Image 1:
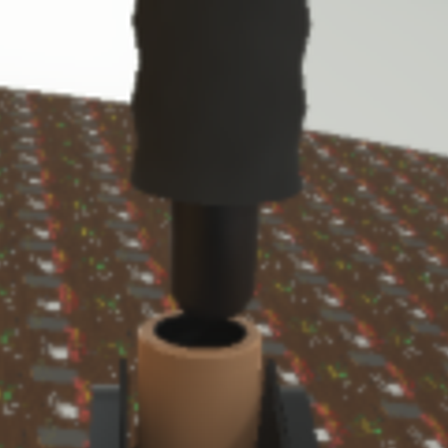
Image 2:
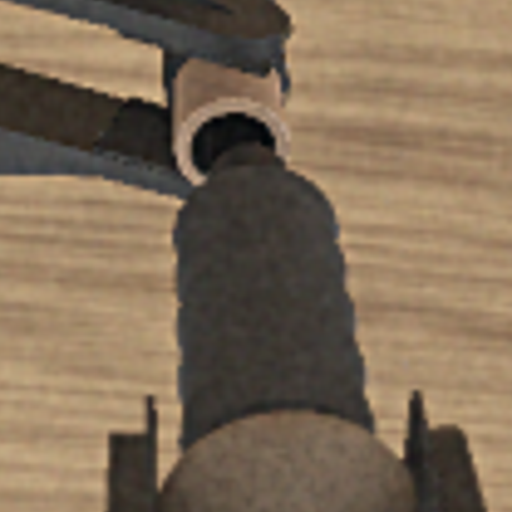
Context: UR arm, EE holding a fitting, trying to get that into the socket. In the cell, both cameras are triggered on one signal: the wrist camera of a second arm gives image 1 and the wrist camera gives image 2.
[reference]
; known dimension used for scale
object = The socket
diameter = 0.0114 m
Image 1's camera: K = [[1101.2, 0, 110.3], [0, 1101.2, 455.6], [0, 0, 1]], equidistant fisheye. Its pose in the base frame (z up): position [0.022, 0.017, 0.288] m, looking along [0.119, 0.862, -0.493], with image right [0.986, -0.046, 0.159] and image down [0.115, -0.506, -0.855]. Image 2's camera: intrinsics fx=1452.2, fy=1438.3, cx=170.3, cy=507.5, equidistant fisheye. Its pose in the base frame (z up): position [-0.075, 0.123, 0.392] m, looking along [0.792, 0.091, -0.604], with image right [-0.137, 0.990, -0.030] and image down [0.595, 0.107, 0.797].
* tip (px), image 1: (211, 307)
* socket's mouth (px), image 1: (200, 330)
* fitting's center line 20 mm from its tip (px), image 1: (217, 154)
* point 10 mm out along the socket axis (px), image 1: (203, 255)
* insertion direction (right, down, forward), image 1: [0.00, 0.87, 0.49]
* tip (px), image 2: (248, 170)
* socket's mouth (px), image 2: (233, 149)
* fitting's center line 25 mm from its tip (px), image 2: (260, 272)
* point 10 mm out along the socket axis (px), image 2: (236, 187)
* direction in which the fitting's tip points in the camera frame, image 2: [-0.01, -0.69, 0.72]
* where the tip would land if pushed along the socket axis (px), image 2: (247, 162)
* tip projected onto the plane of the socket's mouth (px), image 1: (210, 323)
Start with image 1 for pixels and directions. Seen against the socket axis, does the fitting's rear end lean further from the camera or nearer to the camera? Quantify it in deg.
0°
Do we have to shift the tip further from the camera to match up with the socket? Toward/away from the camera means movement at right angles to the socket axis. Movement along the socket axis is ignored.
no
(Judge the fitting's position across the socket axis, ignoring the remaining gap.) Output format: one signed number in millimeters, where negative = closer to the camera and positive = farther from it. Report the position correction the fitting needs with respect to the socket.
-2.5
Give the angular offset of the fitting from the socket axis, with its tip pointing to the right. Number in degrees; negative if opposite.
0
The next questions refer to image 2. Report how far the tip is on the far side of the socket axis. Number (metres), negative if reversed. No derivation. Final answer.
0.0022
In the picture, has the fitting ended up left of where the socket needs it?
No
